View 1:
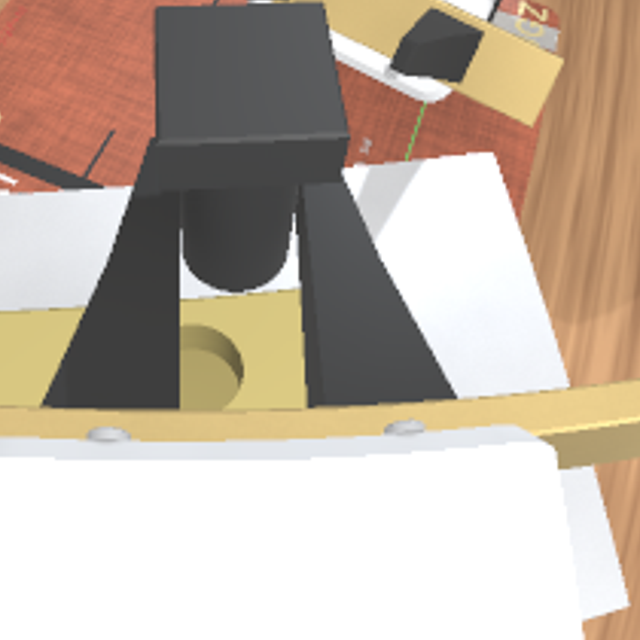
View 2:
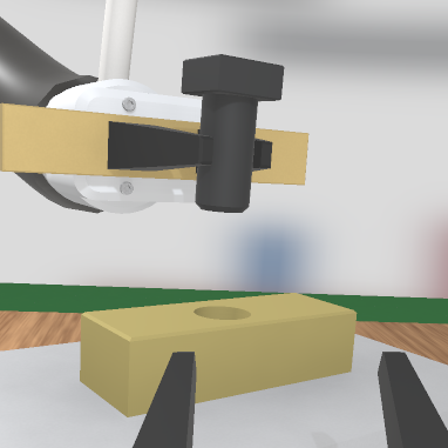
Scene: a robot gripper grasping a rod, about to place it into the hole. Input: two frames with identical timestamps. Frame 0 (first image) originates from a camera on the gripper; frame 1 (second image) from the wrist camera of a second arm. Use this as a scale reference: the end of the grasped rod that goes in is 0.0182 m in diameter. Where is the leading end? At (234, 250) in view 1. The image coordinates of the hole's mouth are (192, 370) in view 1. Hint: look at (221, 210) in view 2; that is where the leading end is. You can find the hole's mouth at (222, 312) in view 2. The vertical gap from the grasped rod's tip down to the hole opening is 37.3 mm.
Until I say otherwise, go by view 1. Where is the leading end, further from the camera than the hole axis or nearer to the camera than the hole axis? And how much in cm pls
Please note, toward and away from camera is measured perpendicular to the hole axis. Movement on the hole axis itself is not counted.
0.79 cm further
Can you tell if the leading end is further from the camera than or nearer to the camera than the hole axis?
further
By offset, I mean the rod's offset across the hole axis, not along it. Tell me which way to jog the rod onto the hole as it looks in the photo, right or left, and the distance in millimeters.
Left, 6.3 millimeters
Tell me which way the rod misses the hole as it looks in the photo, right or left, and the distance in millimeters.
Right, 6.3 millimeters
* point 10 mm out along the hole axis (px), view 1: (192, 351)
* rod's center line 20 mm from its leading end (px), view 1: (239, 185)
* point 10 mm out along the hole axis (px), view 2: (224, 285)
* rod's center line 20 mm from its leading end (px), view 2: (226, 149)
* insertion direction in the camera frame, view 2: [-0.06, 0.98, 0.17]
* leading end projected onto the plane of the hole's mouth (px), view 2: (215, 319)
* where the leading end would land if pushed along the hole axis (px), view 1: (225, 336)
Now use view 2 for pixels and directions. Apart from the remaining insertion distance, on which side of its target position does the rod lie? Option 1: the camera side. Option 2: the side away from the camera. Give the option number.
1
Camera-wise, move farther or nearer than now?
Farther
